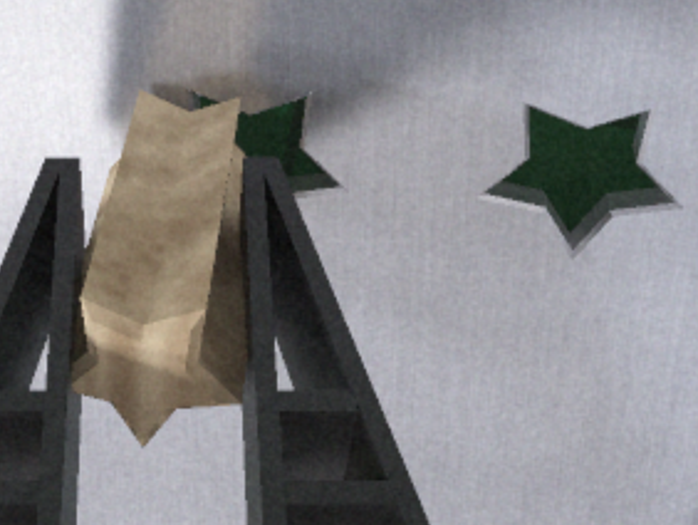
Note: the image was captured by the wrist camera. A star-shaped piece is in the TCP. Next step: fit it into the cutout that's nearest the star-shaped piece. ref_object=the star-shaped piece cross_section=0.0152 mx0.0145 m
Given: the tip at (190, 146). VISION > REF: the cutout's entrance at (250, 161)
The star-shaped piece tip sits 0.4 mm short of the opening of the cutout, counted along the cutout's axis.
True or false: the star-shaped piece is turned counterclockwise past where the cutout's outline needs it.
False
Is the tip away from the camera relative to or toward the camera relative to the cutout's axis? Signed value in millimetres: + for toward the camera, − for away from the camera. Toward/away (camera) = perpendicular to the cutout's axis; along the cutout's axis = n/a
+0.7
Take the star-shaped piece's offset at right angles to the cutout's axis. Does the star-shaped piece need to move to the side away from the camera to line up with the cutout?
Yes
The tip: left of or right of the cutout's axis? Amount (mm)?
left, 5.9 mm
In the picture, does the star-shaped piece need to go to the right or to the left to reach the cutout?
It needs to go to the right.
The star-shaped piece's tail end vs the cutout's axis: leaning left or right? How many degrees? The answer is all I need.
right, 0.3°
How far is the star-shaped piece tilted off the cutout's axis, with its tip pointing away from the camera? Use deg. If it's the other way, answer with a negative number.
+2.2
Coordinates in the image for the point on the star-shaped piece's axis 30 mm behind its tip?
(144, 361)
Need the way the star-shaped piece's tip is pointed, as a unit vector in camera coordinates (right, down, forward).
[0.13, -0.45, 0.88]
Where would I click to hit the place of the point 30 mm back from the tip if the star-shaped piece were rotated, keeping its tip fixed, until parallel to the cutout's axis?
(140, 372)
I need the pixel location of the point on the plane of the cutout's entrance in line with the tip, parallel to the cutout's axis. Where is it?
(190, 144)
